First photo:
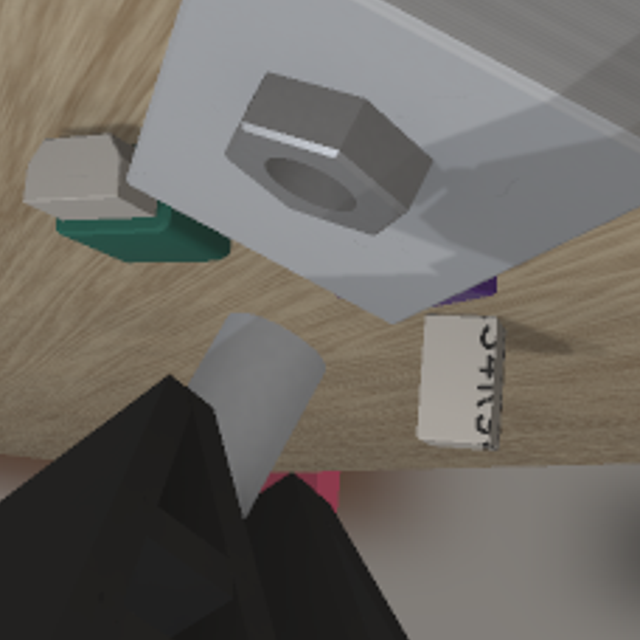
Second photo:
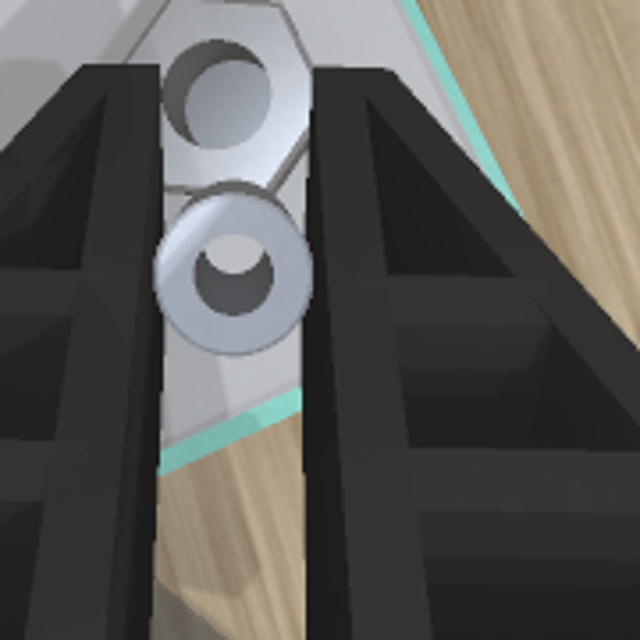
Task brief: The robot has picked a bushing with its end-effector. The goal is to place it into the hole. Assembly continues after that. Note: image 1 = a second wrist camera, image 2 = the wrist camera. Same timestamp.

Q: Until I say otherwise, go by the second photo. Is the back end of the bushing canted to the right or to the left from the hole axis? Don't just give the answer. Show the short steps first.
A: Tip at x=234, y=242
10 mm back along its center line: x=233, y=256
If it were straight, that would be at x=211, y=240
The difference has a component of 22.0 px to the right
At about 20.96 px/mm, that's 22.0 / 20.96 = 1.0 mm
Its back end leans asin(1.0 / 10) = 6° that way, so its tip points to the left
Answer: Right

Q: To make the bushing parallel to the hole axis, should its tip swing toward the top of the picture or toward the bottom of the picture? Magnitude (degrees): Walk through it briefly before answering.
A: Tip at x=234, y=242
10 mm back along its center line: x=233, y=256
If it were straight, that would be at x=211, y=240
The difference has a component of 16.6 px toward the bottom of the picture
At about 21.54 px/mm, that's 16.6 / 21.54 = 0.8 mm
Its back end leans asin(0.8 / 10) = 5° that way, so its tip points toward the top of the picture
Answer: 5° down

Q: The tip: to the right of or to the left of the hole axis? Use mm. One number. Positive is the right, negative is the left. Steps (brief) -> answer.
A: Tip at x=234, y=242, hole at x=216, y=94
Gap along the axis ≈ 13.0 mm
Pushed straight in, it lands at x=256, y=243
Its miss has a component of 39.4 px to the right
Scale that way ≈ 15.85 px/mm
Offset = 39.4 / 15.85 = 2.5 mm
Answer: 2.5

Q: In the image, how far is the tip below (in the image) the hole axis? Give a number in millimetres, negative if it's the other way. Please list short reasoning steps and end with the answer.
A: Tip at x=234, y=242, hole at x=216, y=94
Gap along the axis ≈ 13.0 mm
Pushed straight in, it lands at x=256, y=243
Its miss has a component of 150.1 px toward the bottom of the picture
Scale that way ≈ 16.11 px/mm
Offset = 150.1 / 16.11 = 9.3 mm
Answer: 9.3
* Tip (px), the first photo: x=275, y=344
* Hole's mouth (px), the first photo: x=310, y=185
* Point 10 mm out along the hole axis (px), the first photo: x=246, y=311
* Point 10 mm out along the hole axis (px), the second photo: x=196, y=76
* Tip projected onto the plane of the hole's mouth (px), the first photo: x=368, y=158
